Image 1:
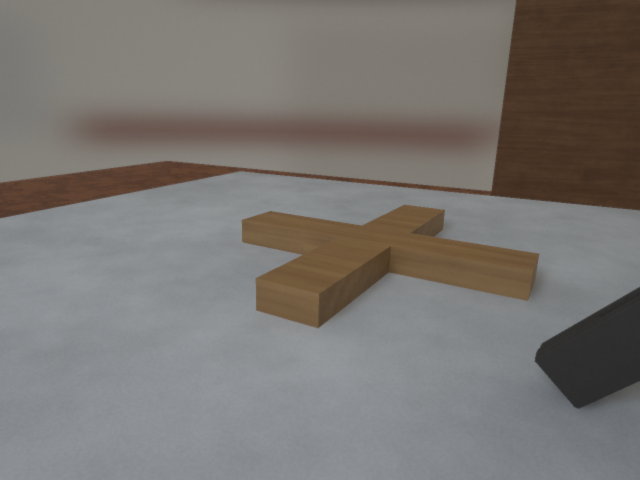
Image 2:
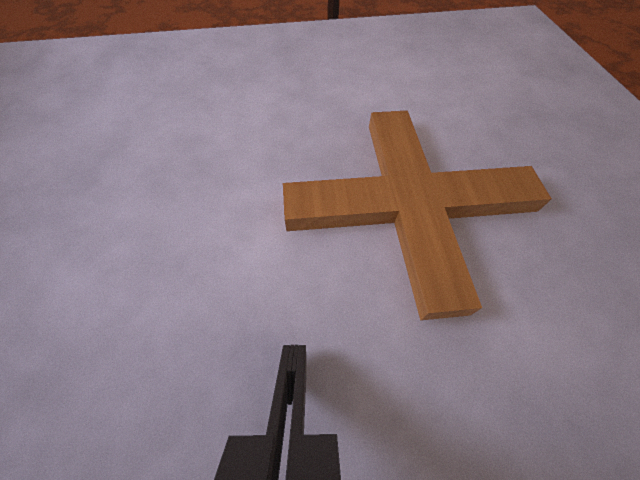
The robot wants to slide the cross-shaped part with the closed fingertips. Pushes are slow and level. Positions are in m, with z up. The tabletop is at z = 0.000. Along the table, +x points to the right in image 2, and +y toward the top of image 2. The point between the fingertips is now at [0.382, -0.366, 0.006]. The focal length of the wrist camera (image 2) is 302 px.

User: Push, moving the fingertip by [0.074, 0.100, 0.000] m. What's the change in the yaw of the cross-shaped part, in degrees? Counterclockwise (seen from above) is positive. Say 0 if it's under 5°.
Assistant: 0
